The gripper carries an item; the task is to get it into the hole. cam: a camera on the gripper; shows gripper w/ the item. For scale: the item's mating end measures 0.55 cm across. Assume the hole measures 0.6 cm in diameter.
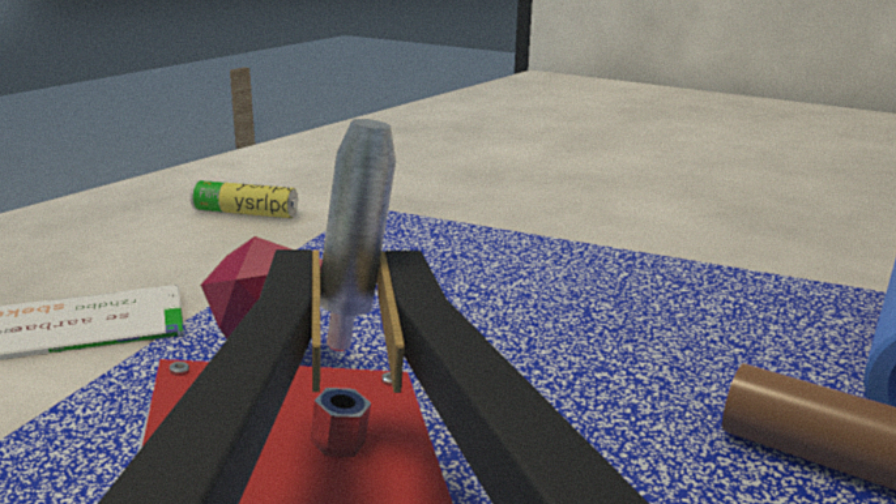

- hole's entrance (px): x=342, y=401
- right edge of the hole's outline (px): x=356, y=403
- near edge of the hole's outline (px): x=342, y=409
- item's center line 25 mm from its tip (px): x=353, y=244
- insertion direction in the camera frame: [-0.10, 0.92, 0.37]
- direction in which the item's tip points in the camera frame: [-0.12, 0.92, 0.36]
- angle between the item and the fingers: 91 degrees
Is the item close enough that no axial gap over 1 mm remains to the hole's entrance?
no
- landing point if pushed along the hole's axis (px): x=332, y=390
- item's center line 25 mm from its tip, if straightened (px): x=351, y=244
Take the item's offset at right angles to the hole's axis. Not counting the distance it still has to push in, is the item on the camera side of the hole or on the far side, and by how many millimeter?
On the far side, 4.2 mm.
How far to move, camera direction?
4.2 mm toward the camera.
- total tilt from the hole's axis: 1 degree
